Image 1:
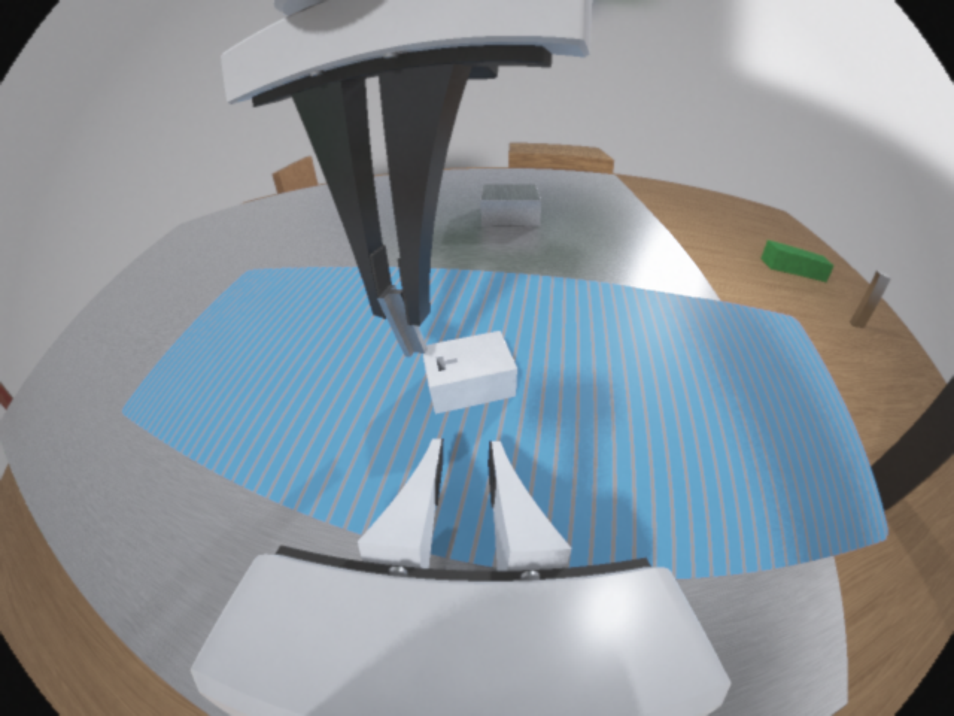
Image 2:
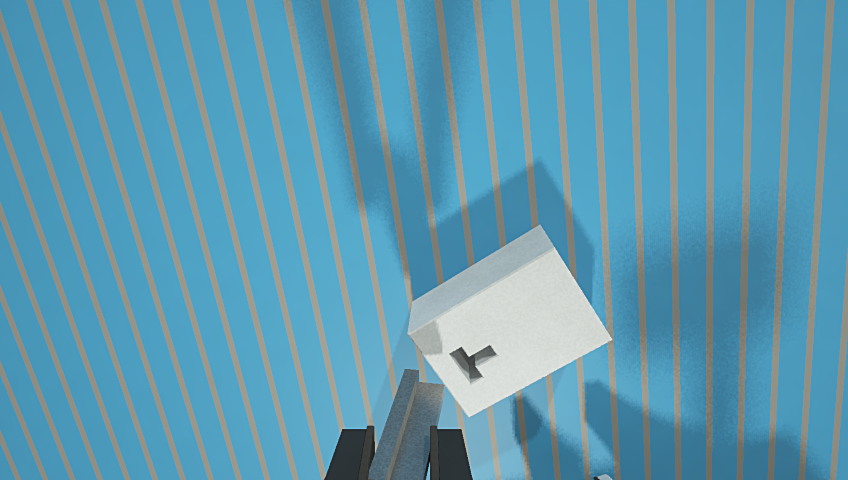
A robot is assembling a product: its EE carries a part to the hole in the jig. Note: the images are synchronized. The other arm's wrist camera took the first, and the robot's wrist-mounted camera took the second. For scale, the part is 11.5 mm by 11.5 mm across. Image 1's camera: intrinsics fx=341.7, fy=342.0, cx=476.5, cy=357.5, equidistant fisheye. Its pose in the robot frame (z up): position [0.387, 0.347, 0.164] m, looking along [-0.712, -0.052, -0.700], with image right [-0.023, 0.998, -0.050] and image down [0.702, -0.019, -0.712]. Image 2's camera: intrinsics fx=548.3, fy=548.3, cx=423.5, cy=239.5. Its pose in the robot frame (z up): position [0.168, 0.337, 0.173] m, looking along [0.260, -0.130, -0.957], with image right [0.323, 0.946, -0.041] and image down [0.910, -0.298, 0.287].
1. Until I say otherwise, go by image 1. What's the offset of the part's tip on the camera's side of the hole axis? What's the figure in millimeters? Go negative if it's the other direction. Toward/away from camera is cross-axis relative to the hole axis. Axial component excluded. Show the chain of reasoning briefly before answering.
Image 1: tip at (418, 350), hole at (447, 361)
Image 2: tip at (424, 387), hole at (476, 360)
Let g be the gap along the axis, d the offset away from image 1's camera, and s the offset to the right in image 1
s ≈ -15.1 mm
In image 1 it looks 8.9 mm out along the axis: 0.71 g + 0.7 d + 0.04 s = 8.9
In image 2 it looks 6.5 mm out along the axis: 0.49 g - 0.78 d - 0.39 s = 6.5
Solving: g = 8.7 mm, d = 4.7 mm
Answer: -4.7
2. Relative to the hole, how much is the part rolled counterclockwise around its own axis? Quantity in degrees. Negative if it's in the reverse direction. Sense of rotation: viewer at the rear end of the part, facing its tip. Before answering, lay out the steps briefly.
Across its tip, its midline runs from (409, 349) to (426, 351)
Matched to the hole, that would run from (408, 353) to (427, 347)
So it's rolled about 34° clockwise
Answer: -34
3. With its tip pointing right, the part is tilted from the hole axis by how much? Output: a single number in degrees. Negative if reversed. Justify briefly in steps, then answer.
Tip at (418, 350)
30 mm back along its center line: (400, 309)
If it were straight, that would be at (408, 307)
The difference has a component of 8.6 px left
At about 1.94 px/mm, that's 8.6 / 1.94 = 4.4 mm
Its rear end leans asin(4.4 / 30) = 8° that way, so its tip points right
Answer: +8
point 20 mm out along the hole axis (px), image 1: (442, 335)
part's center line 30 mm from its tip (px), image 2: (403, 463)
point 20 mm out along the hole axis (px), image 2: (480, 397)
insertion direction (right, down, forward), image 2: [0.04, -0.29, 0.96]
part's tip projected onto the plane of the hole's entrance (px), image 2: (425, 371)
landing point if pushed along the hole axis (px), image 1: (420, 361)
